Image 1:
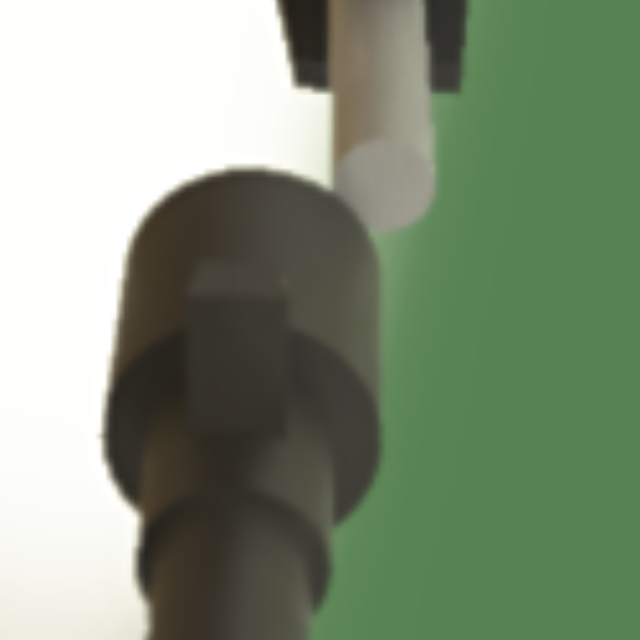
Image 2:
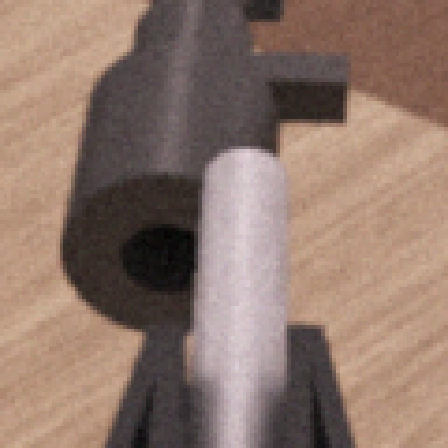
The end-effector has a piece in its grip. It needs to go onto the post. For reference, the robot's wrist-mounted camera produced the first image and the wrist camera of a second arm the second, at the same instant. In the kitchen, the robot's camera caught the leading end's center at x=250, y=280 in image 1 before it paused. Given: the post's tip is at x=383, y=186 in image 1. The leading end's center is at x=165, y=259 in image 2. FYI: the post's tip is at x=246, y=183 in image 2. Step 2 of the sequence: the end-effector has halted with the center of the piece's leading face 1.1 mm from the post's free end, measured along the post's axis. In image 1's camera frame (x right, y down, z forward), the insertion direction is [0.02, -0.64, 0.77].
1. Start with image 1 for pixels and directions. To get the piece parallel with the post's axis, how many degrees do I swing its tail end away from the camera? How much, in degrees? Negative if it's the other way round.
1
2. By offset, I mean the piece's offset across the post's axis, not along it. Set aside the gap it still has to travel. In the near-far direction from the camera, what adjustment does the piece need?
Move it nearer the camera.
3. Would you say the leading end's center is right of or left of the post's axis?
Left
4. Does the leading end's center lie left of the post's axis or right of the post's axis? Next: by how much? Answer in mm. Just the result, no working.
Left, 9.6 mm
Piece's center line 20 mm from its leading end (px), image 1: x=240, y=433
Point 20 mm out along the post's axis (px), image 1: x=388, y=341
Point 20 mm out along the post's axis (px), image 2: x=251, y=52
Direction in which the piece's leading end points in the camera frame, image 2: [-0.03, 0.63, -0.77]
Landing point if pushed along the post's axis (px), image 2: x=165, y=267
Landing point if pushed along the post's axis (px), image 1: x=251, y=272
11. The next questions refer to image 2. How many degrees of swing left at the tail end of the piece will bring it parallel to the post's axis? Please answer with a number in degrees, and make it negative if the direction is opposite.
2
